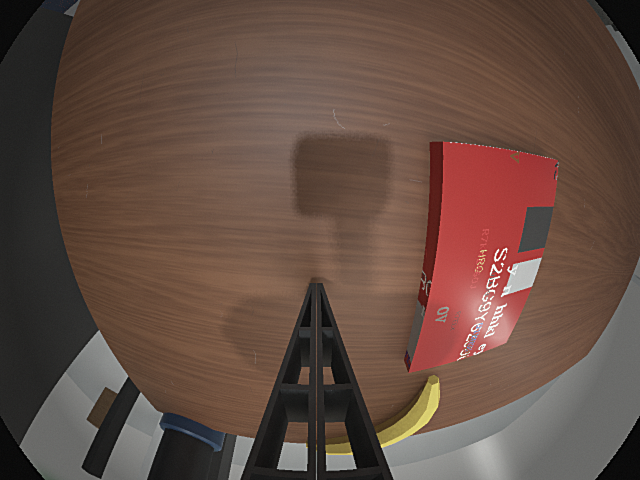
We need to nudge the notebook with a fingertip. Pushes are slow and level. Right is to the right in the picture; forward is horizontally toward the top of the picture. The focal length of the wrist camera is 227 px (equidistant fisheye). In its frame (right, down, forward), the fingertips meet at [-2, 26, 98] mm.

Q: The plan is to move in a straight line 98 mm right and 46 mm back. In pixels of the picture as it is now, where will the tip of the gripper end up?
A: [467, 343]

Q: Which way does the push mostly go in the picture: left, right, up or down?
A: right

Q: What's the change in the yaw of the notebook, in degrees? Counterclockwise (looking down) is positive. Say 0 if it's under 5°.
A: 31

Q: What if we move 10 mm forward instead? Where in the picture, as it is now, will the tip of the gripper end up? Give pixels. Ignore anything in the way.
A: [315, 280]
